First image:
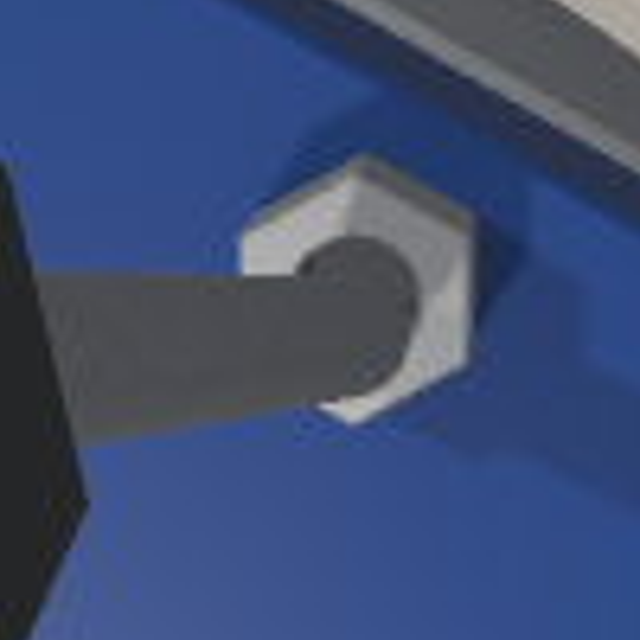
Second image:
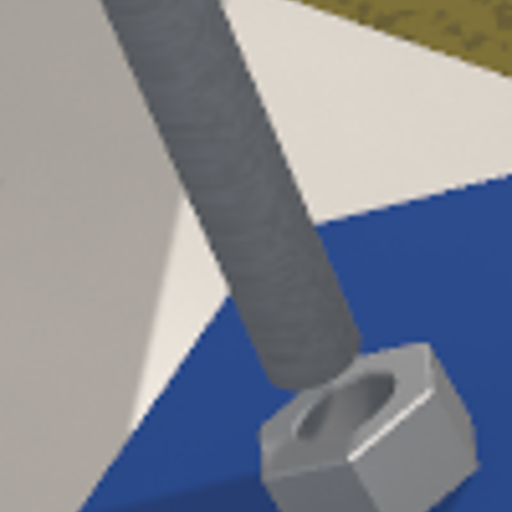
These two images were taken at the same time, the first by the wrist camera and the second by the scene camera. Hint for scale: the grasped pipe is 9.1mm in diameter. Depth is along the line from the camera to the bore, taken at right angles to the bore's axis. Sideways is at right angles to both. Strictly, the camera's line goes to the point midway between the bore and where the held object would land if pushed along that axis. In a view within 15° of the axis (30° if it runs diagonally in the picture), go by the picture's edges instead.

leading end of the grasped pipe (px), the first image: x=349, y=338
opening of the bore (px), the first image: x=354, y=302
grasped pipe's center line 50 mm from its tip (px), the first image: x=127, y=354
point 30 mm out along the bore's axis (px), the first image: x=308, y=415
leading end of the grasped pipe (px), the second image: x=313, y=354
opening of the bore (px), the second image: x=343, y=408
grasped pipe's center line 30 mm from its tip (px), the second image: x=200, y=93
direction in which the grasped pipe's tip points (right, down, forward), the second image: [0.33, 0.55, 0.77]
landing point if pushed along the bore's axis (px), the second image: x=341, y=402
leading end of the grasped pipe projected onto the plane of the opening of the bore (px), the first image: x=356, y=319
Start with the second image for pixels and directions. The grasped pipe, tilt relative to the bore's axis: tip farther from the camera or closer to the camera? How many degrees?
farther, 15 deg
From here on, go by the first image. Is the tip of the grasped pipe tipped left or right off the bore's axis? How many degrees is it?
right, 13 deg
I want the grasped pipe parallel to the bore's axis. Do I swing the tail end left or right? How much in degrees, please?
right, 13 deg
